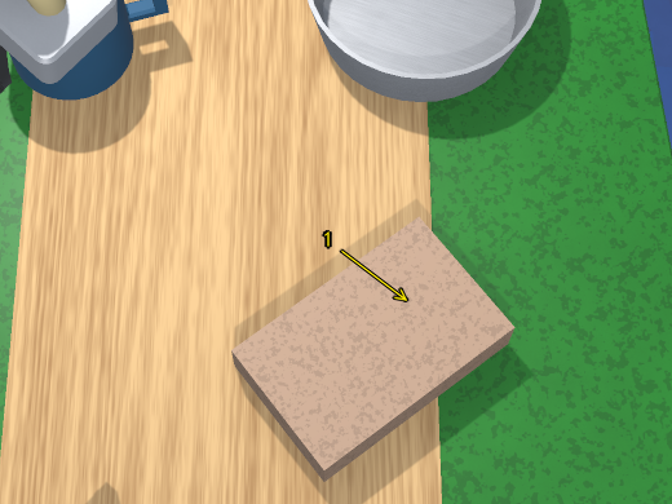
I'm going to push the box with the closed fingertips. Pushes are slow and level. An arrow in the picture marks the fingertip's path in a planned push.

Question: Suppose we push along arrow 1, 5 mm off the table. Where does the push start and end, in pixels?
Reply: From [341, 251] to [405, 299]

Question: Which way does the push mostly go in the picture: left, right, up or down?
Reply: right

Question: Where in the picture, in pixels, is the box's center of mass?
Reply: [372, 347]

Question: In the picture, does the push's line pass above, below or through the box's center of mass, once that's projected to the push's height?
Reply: Above it

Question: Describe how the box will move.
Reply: It slides, and turns clockwise by about 20° (seen from above).
